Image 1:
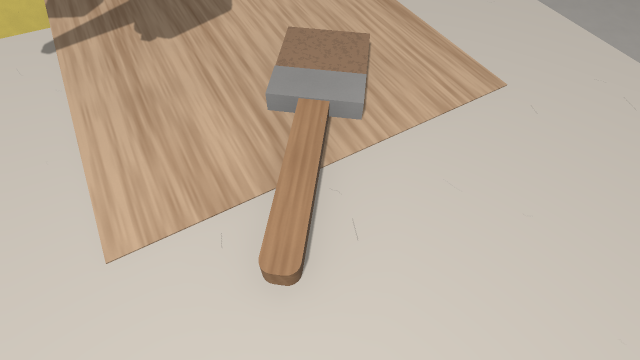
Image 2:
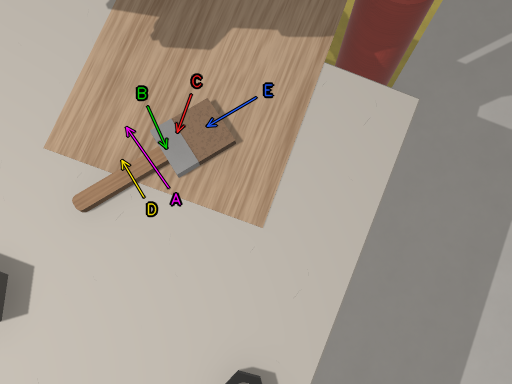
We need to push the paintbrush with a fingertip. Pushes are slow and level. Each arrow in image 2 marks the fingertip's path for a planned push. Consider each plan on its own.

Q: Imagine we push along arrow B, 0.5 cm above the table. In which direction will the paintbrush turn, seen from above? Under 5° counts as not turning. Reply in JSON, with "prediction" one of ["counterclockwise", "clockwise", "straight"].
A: {"prediction": "straight"}

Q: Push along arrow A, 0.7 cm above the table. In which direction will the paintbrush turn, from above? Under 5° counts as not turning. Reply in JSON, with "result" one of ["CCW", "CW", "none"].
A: {"result": "CW"}

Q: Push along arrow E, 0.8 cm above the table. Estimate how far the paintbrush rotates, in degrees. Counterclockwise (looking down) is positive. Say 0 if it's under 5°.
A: 0
